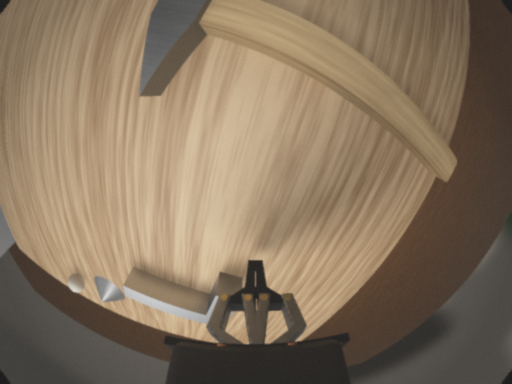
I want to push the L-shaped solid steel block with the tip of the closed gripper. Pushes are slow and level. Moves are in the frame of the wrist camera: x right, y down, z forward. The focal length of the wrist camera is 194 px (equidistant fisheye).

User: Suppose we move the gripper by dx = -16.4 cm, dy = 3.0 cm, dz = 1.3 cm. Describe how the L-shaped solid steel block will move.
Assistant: It slides along with almost no turn.

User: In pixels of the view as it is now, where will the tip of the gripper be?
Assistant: (107, 271)
